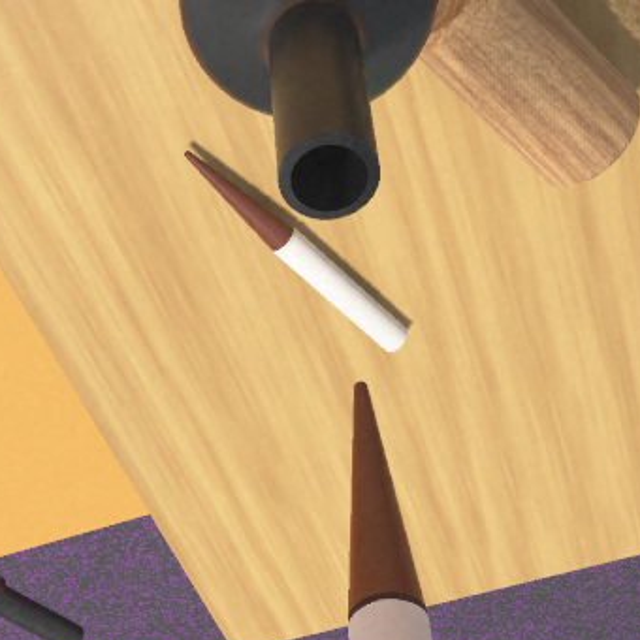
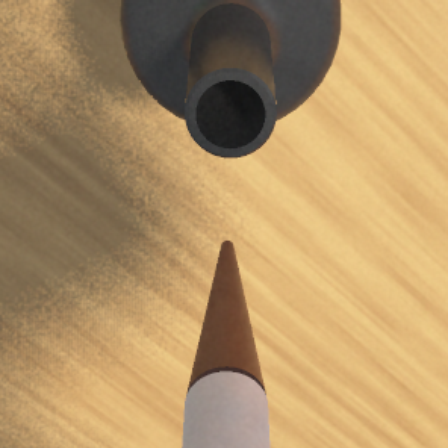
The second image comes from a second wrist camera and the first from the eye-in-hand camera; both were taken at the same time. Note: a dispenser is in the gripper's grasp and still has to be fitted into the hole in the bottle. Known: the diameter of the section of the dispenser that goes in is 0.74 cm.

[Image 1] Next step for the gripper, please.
It's lined up and straight, so guide it straight in.
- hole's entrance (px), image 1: (329, 178)
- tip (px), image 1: (360, 386)
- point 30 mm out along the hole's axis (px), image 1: (346, 331)
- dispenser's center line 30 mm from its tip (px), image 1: (385, 600)
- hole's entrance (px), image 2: (230, 115)
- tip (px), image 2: (227, 246)
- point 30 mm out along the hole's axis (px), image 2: (230, 202)
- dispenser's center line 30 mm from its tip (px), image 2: (226, 388)
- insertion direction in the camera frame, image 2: [0.00, -0.59, 0.81]
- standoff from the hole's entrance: 40 mm
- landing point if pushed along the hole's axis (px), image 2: (228, 121)
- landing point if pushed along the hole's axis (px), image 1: (335, 173)
